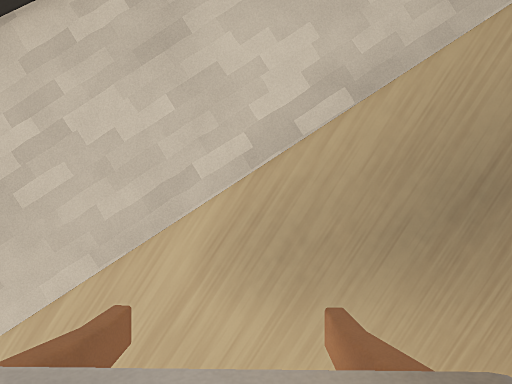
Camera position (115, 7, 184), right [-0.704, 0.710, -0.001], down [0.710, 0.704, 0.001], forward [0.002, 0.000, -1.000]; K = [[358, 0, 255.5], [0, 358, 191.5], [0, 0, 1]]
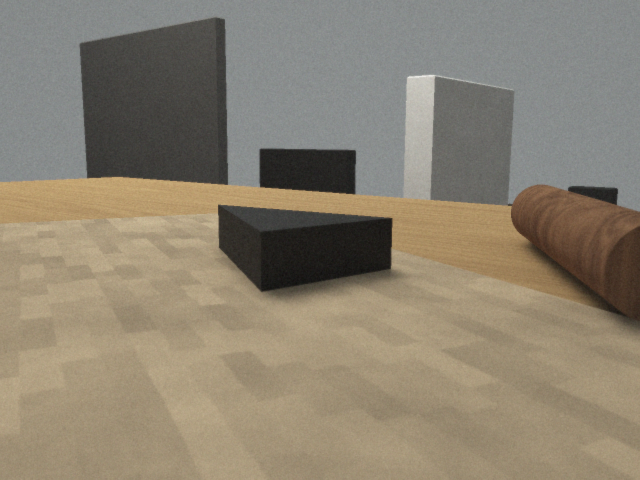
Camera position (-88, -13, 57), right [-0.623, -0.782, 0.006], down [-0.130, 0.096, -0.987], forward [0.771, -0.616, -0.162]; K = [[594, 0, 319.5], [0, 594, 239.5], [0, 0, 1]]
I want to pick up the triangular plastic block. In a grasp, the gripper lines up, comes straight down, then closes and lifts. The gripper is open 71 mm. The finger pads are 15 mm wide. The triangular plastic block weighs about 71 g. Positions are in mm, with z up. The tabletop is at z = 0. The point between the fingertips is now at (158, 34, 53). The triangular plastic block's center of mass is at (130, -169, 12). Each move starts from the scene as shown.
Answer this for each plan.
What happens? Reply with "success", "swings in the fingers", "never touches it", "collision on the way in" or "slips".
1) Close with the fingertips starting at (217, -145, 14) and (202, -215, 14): never touches it
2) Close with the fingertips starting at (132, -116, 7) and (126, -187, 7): collision on the way in
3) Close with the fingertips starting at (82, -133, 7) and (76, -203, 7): never touches it
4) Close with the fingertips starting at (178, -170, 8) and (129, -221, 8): collision on the way in
